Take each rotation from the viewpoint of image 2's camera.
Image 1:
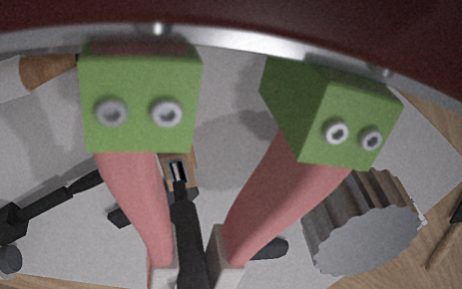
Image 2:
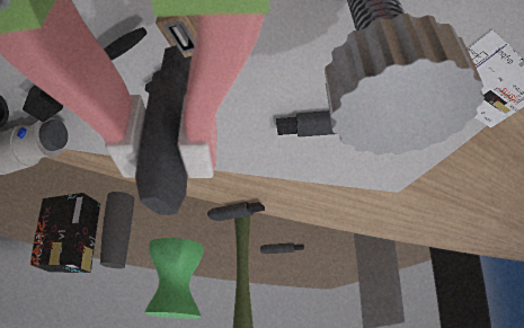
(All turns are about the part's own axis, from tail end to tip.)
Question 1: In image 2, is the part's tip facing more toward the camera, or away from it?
Away
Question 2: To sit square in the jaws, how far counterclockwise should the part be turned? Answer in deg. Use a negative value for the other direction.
-18
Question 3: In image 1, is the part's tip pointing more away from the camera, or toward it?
Away
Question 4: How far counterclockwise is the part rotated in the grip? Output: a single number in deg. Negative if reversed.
18
